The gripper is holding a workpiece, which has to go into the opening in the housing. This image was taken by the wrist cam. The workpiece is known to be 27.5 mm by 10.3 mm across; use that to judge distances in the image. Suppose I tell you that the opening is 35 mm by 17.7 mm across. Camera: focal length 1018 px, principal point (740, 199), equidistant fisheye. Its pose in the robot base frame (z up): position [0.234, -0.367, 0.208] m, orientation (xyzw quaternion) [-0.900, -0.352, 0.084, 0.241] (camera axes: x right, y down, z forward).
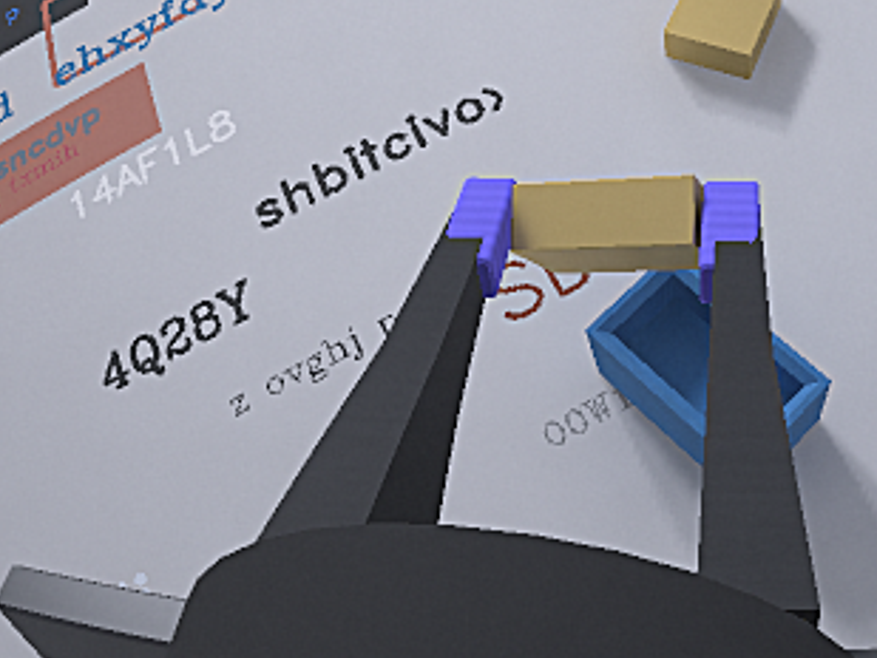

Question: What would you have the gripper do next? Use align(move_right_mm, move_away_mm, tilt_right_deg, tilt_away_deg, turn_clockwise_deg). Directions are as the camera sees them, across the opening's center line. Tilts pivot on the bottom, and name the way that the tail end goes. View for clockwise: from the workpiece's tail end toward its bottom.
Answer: align(10.5, -8.7, 10, 16, 43)

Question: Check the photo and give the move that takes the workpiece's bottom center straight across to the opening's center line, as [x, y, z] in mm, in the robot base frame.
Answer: [13.4, 2.2, 0.0]

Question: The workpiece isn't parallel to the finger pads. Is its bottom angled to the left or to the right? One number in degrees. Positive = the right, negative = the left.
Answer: +8

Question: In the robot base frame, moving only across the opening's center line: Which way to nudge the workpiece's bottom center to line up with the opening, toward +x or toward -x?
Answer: +x
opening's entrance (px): (706, 355)
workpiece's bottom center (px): (636, 241)
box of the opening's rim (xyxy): [610, 269, 805, 447]
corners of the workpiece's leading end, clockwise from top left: (557, 214), (718, 207), (719, 268), (557, 274)
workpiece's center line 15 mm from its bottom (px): (614, 224)
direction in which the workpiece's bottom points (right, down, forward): [0.13, 0.21, 0.97]
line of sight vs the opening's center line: 21°
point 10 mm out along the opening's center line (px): (706, 336)
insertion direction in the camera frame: [-0.02, 0.49, 0.87]
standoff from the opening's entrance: 0.034 m
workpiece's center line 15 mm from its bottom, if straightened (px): (629, 196)
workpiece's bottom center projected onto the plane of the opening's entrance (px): (648, 319)
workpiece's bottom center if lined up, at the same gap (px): (704, 282)
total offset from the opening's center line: 0.014 m
